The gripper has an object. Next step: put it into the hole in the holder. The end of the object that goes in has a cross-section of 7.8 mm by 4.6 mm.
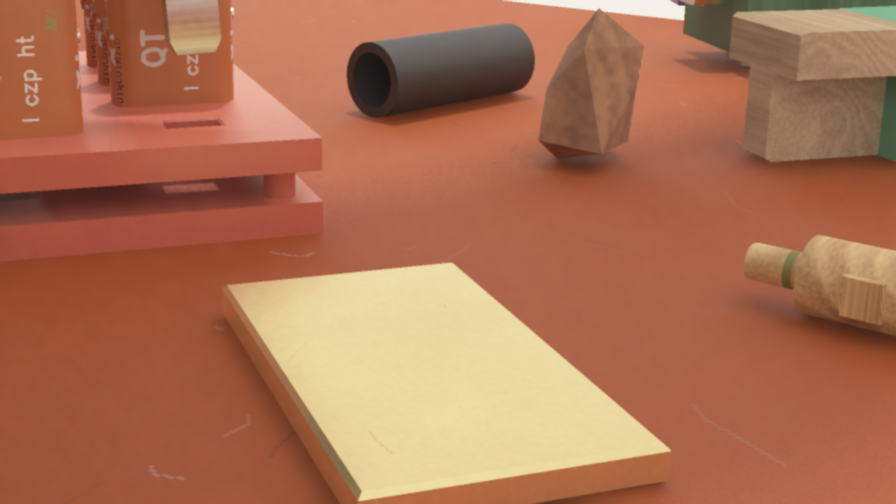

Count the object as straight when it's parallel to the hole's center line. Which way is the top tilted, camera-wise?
Away from the camera.
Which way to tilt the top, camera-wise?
Toward the camera.
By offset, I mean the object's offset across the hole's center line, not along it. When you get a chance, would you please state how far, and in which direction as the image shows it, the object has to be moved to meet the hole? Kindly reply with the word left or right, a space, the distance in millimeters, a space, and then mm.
left 0.7 mm
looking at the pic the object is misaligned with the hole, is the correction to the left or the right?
to the left
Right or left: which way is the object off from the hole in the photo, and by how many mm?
Right, 0.7 mm
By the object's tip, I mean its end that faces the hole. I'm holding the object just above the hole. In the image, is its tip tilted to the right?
Yes
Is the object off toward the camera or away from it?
toward
